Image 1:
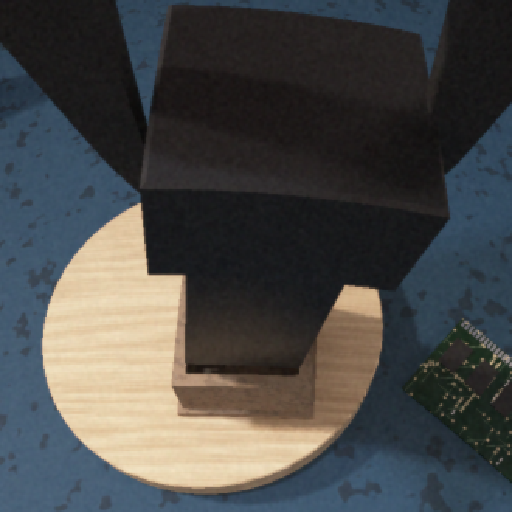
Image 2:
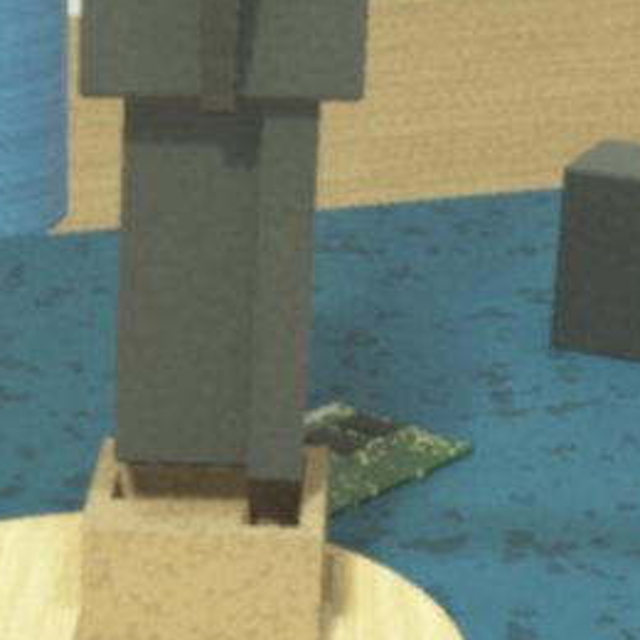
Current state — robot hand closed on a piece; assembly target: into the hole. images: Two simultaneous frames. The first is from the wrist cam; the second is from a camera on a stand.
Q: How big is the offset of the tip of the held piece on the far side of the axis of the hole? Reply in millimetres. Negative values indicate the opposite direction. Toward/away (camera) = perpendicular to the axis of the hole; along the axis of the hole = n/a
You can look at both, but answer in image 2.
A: -0.2

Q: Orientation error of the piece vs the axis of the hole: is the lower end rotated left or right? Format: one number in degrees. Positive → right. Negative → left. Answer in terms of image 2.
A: -1

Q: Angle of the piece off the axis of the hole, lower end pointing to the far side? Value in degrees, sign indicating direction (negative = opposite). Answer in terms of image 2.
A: -9

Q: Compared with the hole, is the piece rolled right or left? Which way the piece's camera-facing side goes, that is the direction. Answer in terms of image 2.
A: right
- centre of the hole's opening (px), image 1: (244, 323)
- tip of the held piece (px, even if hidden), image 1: (243, 315)
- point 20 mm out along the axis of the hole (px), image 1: (241, 296)
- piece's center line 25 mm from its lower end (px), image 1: (251, 280)
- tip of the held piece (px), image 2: (207, 459)
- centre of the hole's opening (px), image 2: (208, 485)
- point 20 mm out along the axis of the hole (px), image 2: (209, 391)
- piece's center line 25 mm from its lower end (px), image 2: (212, 334)
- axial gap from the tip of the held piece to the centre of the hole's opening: 5.8 mm
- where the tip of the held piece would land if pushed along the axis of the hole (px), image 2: (207, 486)
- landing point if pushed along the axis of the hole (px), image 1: (244, 323)
